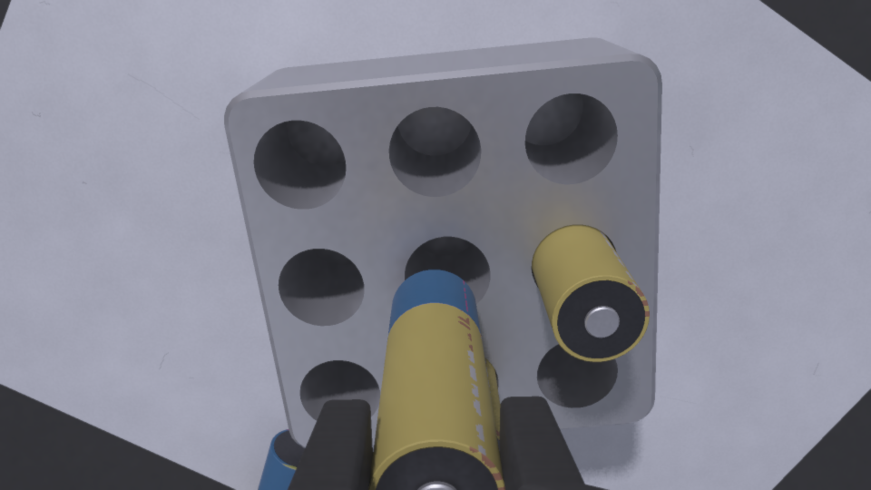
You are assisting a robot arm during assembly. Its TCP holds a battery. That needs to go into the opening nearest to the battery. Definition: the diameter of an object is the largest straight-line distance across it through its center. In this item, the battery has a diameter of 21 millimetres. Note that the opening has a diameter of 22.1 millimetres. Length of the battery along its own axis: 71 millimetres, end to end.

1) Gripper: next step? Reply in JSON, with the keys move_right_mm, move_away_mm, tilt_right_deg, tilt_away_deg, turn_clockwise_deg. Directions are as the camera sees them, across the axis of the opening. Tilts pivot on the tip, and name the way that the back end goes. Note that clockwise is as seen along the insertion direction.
{"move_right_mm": 3.6, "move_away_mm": -5.0, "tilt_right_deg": 0, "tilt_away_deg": 3, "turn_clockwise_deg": 0}

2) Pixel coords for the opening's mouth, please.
x=447, y=276

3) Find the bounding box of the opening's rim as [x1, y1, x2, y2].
[404, 236, 490, 314]

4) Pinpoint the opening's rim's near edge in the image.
x=446, y=236

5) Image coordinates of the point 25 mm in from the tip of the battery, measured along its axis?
x=434, y=357

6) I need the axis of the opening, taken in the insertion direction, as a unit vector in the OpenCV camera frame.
[-0.01, -0.37, 0.93]

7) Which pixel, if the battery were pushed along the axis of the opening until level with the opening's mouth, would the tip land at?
x=434, y=294

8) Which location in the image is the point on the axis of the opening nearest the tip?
x=448, y=289
